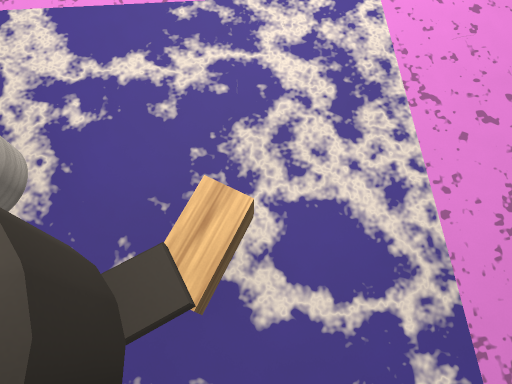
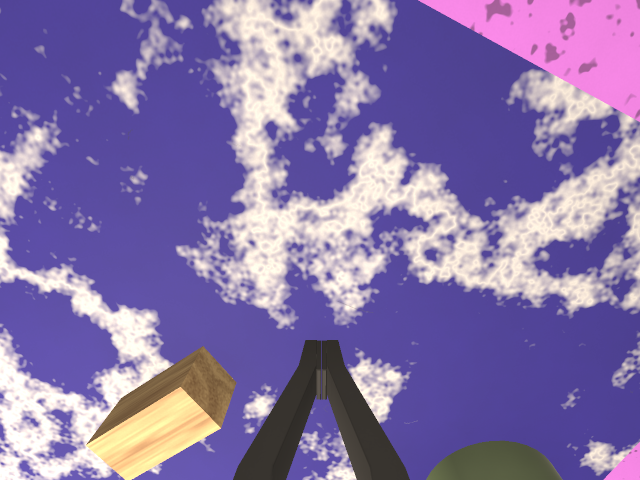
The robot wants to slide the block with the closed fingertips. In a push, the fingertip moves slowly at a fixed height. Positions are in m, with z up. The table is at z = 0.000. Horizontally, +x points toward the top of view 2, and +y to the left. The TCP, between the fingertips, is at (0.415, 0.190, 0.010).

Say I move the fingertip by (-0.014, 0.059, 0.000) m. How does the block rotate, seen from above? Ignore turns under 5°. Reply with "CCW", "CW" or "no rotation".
CCW
